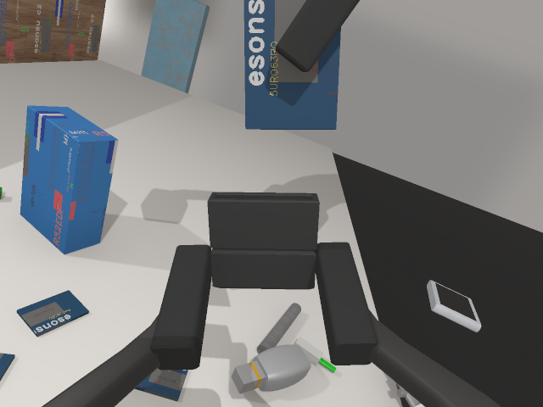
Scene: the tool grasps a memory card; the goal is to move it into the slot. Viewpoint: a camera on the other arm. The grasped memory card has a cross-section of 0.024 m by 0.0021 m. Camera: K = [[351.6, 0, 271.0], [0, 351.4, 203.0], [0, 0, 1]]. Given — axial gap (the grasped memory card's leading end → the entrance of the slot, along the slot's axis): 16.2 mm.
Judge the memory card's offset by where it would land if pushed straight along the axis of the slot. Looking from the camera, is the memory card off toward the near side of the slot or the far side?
Far side

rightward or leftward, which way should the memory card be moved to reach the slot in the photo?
leftward

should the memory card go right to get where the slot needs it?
no

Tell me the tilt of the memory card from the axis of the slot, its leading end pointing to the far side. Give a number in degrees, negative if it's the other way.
-8

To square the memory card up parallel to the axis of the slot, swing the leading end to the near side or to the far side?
Far side

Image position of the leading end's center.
(290, 129)

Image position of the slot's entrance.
(263, 196)

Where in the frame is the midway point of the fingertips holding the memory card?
(288, 61)

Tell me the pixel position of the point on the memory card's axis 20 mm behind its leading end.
(292, 48)

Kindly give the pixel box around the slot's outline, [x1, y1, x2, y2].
[215, 193, 312, 199]

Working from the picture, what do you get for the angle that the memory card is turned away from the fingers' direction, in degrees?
36

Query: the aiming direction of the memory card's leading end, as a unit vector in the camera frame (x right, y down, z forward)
[-0.01, 0.97, 0.23]

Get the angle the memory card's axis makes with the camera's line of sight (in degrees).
88

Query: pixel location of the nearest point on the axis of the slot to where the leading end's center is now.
(263, 134)

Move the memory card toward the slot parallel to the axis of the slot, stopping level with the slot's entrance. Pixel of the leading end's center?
(289, 187)
